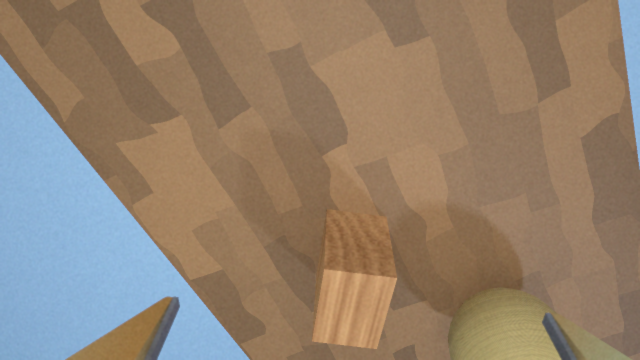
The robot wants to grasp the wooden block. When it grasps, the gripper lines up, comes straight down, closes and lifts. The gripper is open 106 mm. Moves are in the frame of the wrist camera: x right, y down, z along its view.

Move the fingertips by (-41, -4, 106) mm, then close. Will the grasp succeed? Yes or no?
No

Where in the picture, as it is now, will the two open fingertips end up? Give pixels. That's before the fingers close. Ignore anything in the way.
(168, 238) and (363, 246)

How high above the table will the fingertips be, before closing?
11 mm
